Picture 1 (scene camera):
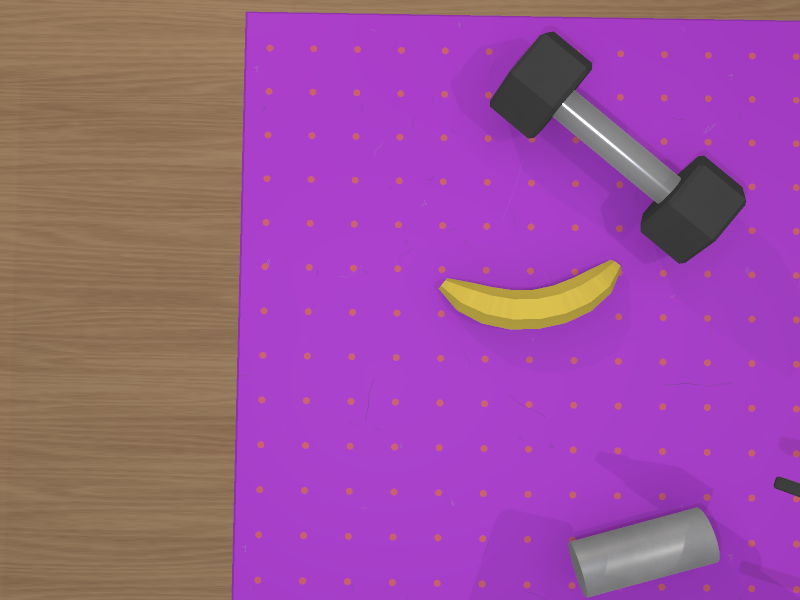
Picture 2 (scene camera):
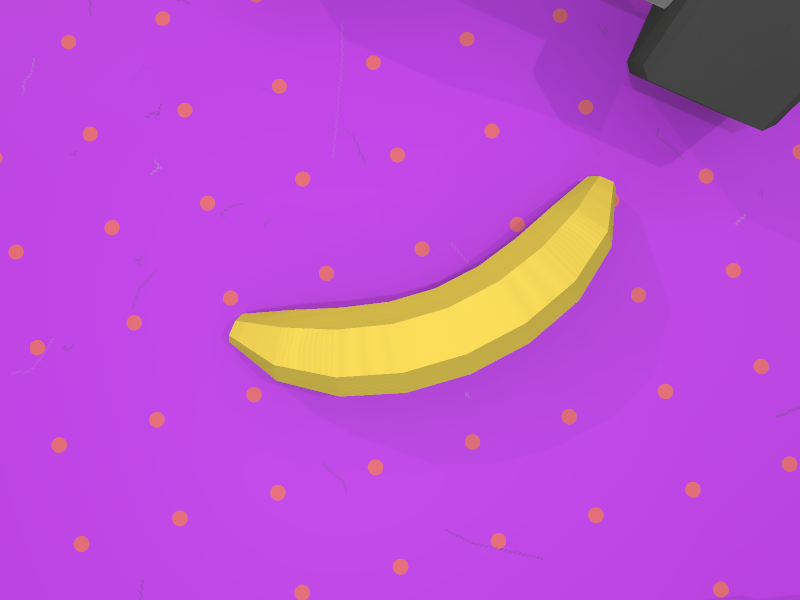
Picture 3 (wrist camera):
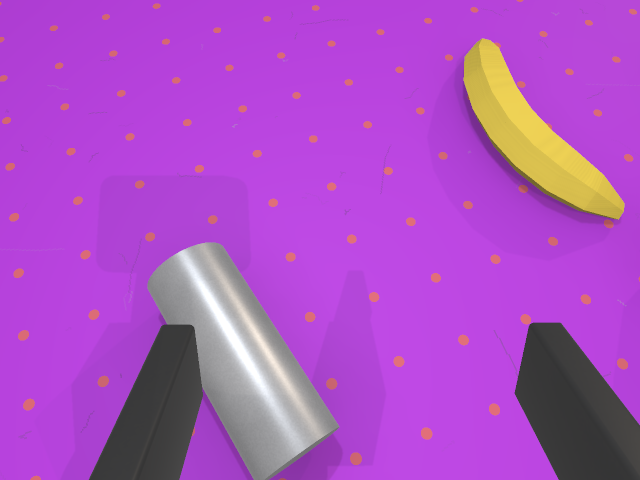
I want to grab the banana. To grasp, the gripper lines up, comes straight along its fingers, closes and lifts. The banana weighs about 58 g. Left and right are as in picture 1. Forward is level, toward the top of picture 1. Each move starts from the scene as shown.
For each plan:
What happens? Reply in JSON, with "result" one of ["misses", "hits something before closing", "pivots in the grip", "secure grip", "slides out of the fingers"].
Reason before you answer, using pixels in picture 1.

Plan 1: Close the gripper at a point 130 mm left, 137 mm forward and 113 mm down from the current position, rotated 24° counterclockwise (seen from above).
Open fingertips: (506, 269) and (516, 366)
Their height above the table: 16 mm
Way in: clear.
The fingers overlap it by 28 mm from their tips.
Width at the pads: 29 mm
Once gripped, the pads press on it head-on.
Weight: about 58 g
Center of mass: (534, 300)
The pads can hold that.
Answer: {"result": "secure grip"}

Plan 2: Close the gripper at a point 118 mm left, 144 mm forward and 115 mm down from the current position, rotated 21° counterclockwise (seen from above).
Open fingertips: (525, 260) and (529, 357)
Their height above the table: 14 mm
Way in: clear.
The fingers overlap it by 30 mm from their tips.
Width at the pads: 30 mm
Once gripped, the pads press on it about 5° from head-on.
Weight: about 58 g
Center of mass: (534, 300)
The pads can hold that.
Answer: {"result": "secure grip"}
